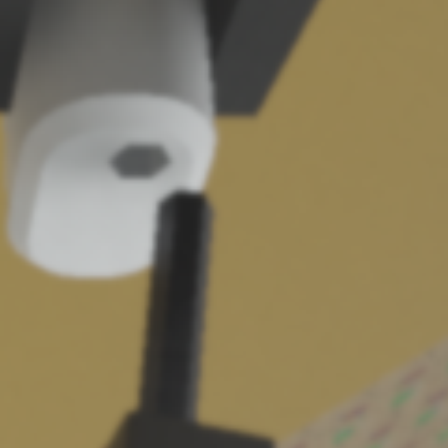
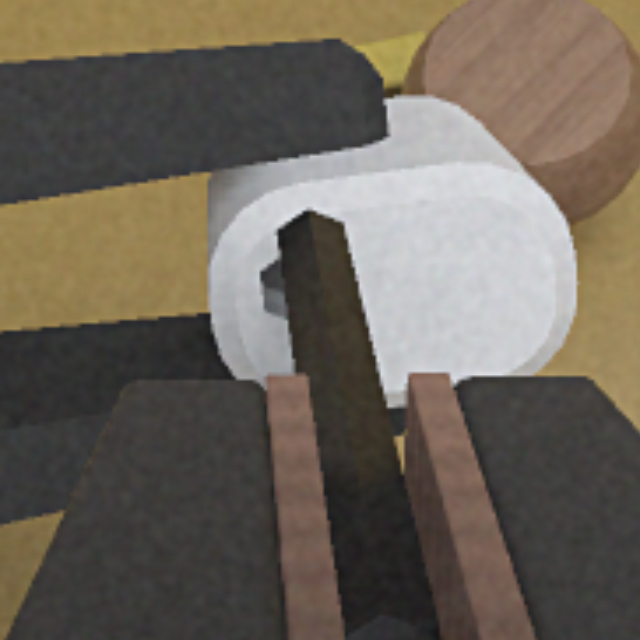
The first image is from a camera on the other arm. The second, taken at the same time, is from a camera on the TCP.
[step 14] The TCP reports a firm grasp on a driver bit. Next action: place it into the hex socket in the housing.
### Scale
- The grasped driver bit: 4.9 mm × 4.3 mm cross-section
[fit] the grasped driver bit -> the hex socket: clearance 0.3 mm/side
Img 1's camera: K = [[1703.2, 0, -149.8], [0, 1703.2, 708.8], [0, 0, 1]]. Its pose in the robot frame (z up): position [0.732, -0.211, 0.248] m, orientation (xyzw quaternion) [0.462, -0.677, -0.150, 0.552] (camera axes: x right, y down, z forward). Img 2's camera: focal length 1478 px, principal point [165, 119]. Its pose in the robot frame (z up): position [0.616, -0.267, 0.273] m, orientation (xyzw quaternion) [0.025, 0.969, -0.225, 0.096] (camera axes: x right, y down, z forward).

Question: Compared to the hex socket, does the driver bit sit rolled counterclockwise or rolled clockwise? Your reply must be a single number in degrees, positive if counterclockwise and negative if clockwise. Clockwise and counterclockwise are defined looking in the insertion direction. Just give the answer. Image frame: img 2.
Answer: -0.6

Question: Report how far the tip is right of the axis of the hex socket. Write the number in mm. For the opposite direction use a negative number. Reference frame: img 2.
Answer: 1.5

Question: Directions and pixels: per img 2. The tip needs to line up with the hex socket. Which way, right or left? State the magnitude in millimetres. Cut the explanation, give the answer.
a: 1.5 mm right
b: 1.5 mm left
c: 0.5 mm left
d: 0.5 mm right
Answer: b

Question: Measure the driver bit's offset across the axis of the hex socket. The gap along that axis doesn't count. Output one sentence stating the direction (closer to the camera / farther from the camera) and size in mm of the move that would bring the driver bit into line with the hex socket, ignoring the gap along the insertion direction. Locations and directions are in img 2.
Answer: Move it 3.8 mm farther from the camera.

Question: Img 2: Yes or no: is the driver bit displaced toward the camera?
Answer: Yes

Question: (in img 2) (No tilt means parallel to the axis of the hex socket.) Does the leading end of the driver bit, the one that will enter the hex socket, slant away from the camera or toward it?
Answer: toward
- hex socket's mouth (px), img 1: [140, 161]
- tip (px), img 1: [185, 203]
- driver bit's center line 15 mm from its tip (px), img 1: [172, 352]
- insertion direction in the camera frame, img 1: [0.00, -0.94, 0.34]
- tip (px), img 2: [311, 242]
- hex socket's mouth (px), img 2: [298, 287]
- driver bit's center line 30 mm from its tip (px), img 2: [360, 514]
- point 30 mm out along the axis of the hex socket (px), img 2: [339, 481]
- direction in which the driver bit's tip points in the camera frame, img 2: [0.02, -0.33, 0.94]
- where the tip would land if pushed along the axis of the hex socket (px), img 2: [307, 228]
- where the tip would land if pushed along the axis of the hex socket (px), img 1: [183, 170]

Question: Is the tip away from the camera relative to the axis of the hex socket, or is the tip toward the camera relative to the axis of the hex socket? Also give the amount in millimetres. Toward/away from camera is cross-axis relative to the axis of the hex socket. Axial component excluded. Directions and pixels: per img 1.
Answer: away, 2.0 mm
